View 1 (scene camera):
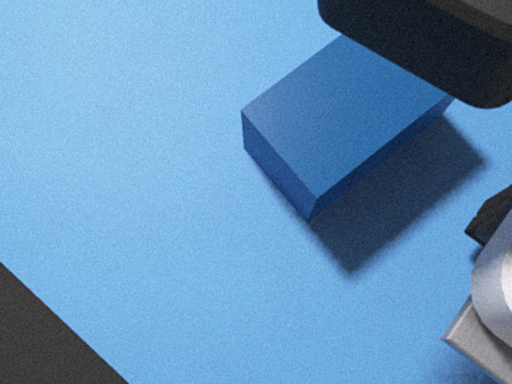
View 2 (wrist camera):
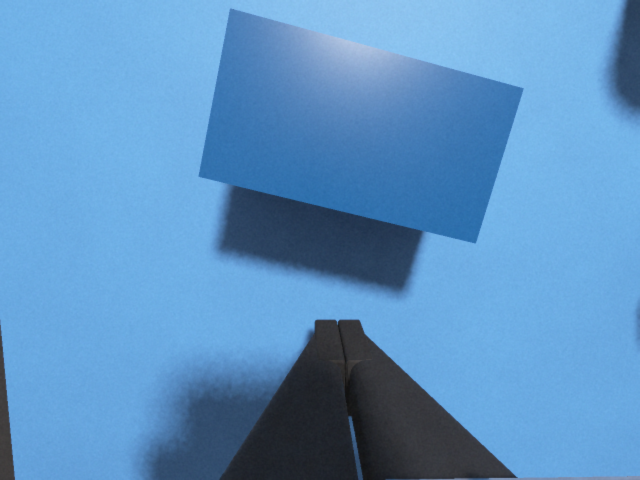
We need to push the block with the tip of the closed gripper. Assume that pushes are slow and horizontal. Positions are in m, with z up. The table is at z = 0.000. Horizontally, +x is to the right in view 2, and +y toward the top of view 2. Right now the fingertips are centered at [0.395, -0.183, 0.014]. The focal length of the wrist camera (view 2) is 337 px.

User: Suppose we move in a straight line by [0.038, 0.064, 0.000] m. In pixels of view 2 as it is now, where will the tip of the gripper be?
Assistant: [447, 164]

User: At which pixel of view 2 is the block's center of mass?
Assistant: [350, 143]

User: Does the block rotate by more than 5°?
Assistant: Yes
